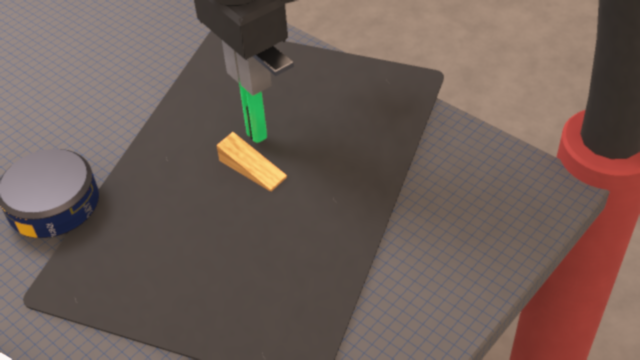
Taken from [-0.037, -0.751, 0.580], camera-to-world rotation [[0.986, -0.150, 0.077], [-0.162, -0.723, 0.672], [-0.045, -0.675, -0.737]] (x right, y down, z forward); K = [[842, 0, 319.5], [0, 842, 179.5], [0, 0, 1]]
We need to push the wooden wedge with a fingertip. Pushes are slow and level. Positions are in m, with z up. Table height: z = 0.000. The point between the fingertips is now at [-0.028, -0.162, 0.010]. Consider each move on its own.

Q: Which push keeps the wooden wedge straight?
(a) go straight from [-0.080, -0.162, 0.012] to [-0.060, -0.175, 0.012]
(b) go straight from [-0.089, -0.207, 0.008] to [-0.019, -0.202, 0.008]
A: (a)
